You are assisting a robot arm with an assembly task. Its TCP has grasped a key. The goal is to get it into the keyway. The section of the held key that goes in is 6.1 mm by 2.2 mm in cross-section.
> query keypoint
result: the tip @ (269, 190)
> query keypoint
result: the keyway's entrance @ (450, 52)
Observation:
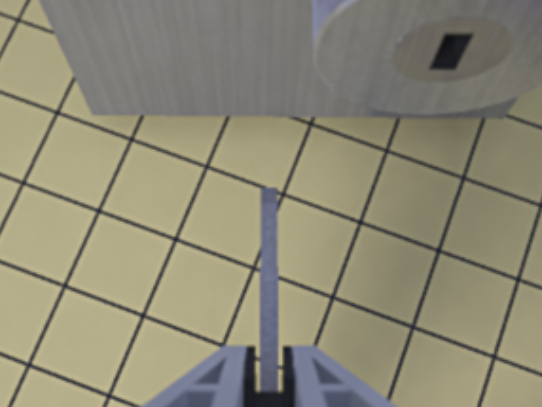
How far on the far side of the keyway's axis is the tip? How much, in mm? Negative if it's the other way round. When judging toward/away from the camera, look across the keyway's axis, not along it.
19.7

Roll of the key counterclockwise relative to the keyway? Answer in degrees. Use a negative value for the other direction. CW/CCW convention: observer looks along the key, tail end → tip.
1

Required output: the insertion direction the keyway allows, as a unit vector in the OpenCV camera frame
[0.00, -0.98, 0.22]

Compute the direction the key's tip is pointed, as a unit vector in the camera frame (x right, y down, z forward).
[0.00, -0.98, 0.22]

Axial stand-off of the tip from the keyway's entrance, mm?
6.6 mm

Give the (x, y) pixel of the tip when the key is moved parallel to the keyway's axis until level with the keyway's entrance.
(269, 143)

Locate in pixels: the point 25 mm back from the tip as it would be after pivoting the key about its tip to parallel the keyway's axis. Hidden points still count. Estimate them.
(269, 381)
